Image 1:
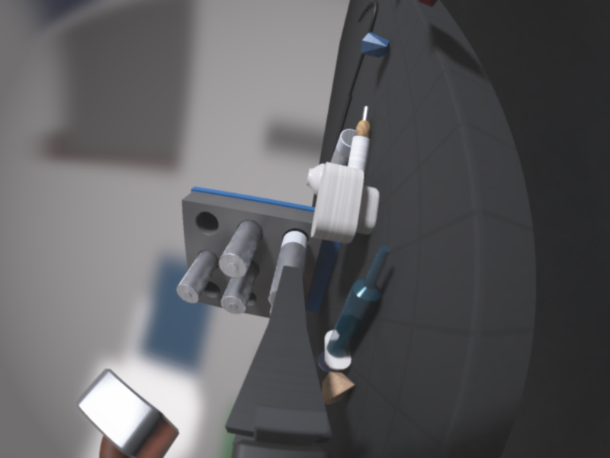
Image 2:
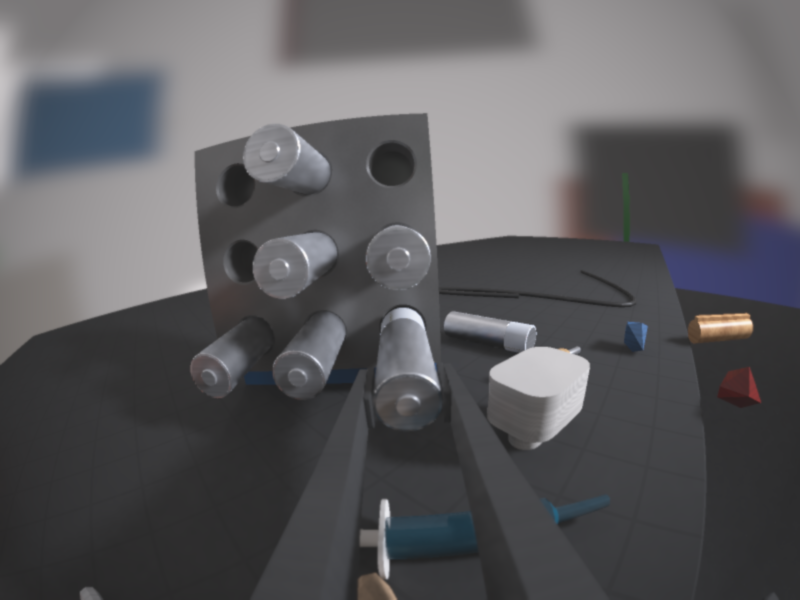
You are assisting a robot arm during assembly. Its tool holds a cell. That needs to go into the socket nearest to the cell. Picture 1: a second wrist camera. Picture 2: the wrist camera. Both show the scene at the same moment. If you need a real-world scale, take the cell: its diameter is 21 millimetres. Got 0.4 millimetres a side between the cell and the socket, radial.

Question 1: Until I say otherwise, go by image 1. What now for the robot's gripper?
It's lined up and straight, so push it straight in.
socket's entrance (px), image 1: (295, 240)
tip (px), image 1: (295, 241)
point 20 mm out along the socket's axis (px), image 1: (293, 253)
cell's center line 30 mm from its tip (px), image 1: (291, 262)
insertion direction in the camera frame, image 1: [0.05, -0.48, 0.88]
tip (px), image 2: (402, 327)
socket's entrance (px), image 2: (402, 327)
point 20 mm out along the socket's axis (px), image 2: (403, 341)
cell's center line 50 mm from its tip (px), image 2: (405, 373)
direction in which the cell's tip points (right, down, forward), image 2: [-0.02, -0.25, 0.97]
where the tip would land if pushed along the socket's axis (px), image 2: (402, 326)
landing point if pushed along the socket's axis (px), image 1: (295, 240)
